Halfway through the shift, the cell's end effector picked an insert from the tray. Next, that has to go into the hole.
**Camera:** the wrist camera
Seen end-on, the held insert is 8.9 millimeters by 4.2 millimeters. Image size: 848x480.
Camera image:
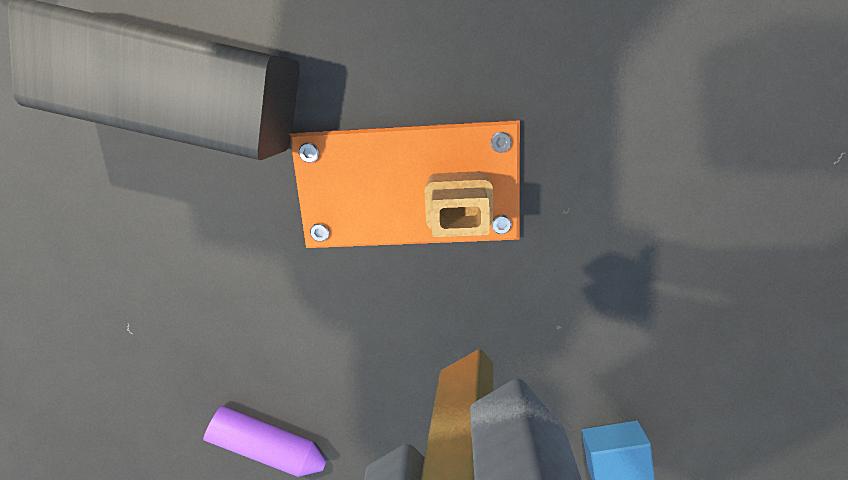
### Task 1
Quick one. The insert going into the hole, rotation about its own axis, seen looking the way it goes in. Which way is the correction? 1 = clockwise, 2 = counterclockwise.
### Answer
1
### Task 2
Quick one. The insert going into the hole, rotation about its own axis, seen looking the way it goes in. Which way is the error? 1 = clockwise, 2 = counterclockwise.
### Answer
2
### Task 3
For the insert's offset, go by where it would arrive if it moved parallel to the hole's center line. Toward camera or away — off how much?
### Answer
15.0 mm away from the camera.
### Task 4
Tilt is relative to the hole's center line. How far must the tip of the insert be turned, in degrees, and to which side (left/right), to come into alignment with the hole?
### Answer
6 degrees, left
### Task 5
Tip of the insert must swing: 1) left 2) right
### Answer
1
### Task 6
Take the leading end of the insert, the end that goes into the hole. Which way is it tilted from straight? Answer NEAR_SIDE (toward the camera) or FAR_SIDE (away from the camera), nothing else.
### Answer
NEAR_SIDE
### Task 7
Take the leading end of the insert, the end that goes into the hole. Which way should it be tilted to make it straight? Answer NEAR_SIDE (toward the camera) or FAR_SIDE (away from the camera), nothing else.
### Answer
FAR_SIDE
